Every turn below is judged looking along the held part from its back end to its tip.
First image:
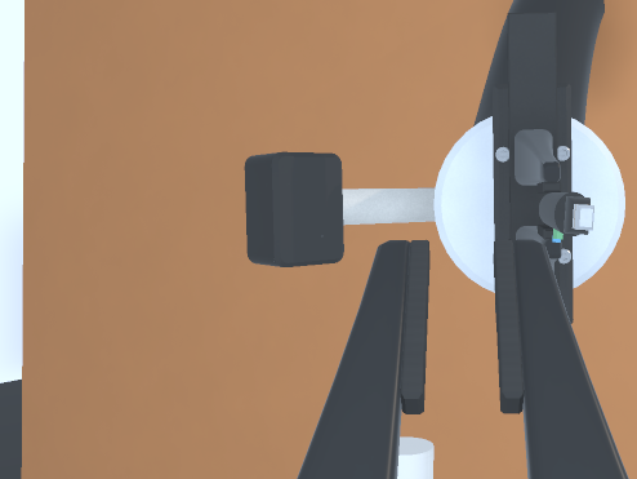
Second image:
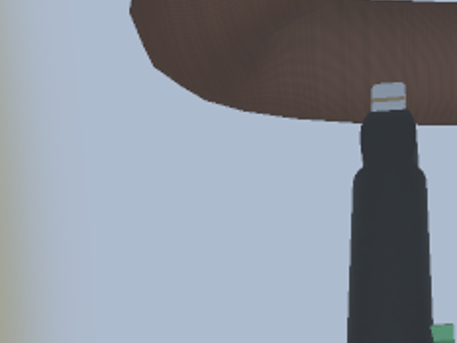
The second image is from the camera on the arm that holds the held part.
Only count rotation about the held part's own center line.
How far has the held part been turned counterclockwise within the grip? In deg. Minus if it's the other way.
5
